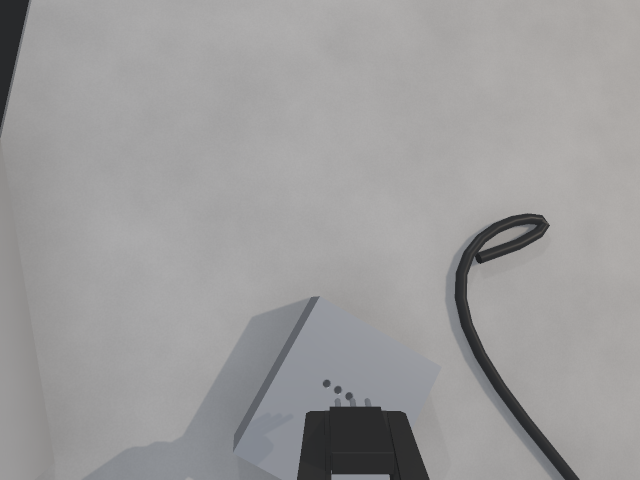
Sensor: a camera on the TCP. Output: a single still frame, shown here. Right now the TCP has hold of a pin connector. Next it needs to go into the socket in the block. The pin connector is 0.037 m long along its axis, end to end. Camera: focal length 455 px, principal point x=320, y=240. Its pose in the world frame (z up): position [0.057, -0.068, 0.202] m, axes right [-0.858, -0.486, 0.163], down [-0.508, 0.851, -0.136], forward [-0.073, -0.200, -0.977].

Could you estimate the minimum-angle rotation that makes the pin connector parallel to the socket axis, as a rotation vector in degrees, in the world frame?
[16, -2, 0]
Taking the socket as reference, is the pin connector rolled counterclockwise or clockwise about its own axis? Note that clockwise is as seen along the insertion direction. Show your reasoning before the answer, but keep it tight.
Across its tip, its midline runs from x=334, y=400 to x=370, y=400
Matched to the socket, that would run from x=337, y=392 to x=367, y=409
So it's rolled about 31° counterclockwise
So: counterclockwise
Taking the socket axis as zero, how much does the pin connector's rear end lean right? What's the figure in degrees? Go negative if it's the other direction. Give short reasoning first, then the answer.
Tip at x=352, y=400
30 mm back along its center line: x=360, y=448
If it were straight, that would be at x=377, y=423
The difference has a component of 16.8 px left
At about 3.51 px/mm, that's 16.8 / 3.51 = 4.8 mm
Its rear end leans asin(4.8 / 30) = 9° that way, so its tip points right
So: -9
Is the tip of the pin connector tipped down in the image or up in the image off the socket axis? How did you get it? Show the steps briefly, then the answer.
Tip at x=352, y=400
30 mm back along its center line: x=360, y=448
If it were straight, that would be at x=377, y=423
The difference has a component of 24.9 px down in the image
At about 3.8 px/mm, that's 24.9 / 3.8 = 6.6 mm
Its rear end leans asin(6.6 / 30) = 13° that way, so its tip points up in the image
So: up
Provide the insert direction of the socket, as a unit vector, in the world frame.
[0.00, 0.00, -1.00]
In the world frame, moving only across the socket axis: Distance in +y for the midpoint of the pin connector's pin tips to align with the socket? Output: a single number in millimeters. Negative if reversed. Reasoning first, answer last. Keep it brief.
Move right ≈ -0.8 mm, along [-0.87, -0.49, 0.00]
Move down in the image ≈ 0.2 mm, along [-0.49, 0.87, 0.00]
y: -0.8 × -0.49 + 0.2 × 0.87 = 0.6 mm
So: 0.6
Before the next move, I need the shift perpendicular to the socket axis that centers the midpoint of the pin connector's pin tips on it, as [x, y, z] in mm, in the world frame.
[0.6, 0.5, 0.0]
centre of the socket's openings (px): x=338, y=390
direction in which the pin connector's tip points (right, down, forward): [0.00, -0.08, 1.00]
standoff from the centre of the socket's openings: 20.7 mm
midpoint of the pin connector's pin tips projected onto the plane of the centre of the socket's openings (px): x=339, y=389
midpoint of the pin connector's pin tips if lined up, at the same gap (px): x=350, y=401
